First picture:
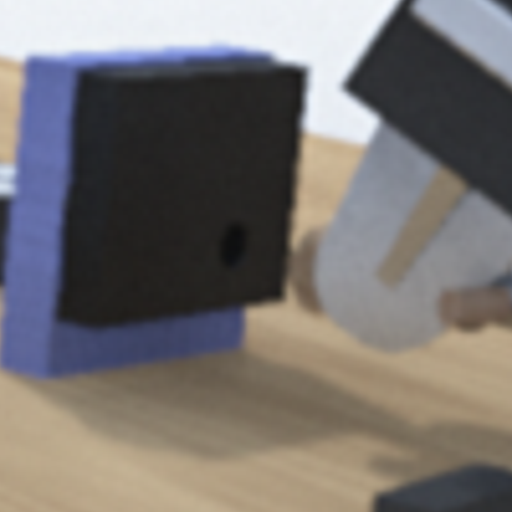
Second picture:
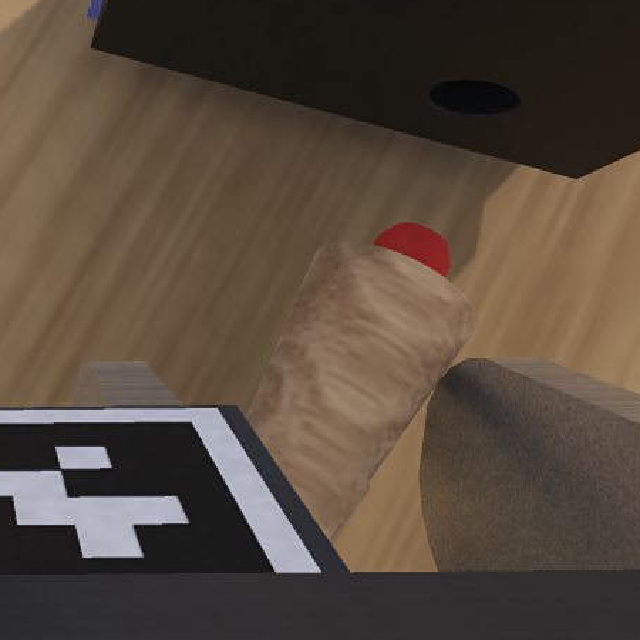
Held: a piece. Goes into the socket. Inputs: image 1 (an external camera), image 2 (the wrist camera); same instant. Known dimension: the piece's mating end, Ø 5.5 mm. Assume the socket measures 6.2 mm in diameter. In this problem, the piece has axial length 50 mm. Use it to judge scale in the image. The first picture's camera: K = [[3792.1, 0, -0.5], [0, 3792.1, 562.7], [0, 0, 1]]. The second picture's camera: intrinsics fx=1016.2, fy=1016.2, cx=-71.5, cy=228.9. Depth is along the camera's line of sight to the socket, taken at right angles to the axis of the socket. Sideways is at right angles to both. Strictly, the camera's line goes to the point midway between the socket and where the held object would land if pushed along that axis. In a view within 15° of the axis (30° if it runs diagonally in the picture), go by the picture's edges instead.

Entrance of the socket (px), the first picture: [234, 245]
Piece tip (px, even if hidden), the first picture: [301, 265]
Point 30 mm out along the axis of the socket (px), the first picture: [426, 285]
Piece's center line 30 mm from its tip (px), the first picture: [451, 291]
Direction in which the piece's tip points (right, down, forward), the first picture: [-0.55, -0.17, 0.82]
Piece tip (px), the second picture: [420, 239]
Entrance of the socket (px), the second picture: [472, 99]
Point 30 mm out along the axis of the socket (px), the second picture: [405, 483]
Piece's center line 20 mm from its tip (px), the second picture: [297, 464]
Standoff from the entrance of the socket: 12.0 mm
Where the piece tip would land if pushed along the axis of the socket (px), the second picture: [446, 95]
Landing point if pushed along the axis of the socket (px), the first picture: [226, 249]
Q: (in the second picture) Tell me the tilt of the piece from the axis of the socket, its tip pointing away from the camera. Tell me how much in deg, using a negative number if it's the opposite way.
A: 12
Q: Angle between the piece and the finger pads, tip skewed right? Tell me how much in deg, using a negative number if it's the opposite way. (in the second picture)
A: 35
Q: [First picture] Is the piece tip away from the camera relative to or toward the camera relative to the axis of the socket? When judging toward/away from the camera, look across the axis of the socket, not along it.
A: Toward
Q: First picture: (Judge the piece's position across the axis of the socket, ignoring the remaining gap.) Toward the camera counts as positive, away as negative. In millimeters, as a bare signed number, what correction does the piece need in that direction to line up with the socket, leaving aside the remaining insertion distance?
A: -1.7
